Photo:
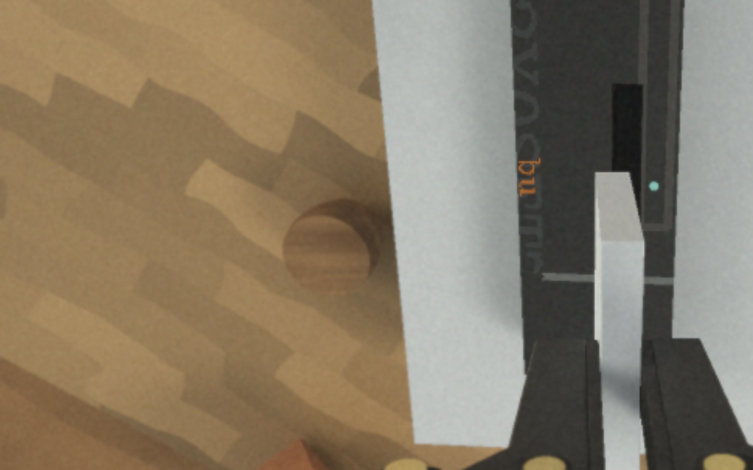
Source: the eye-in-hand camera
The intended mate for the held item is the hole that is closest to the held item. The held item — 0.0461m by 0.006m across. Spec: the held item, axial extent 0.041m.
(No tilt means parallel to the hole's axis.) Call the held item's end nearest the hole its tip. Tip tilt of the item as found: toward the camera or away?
As found, the tip is tilted 7° away from the camera.
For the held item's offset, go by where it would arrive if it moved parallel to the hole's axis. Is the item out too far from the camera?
Yes
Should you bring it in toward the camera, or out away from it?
In toward the camera
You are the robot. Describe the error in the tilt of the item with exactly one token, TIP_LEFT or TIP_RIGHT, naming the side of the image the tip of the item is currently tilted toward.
TIP_LEFT
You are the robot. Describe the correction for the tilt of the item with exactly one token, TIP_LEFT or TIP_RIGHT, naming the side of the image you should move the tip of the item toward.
TIP_RIGHT
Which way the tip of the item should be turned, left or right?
It should be turned to the right.
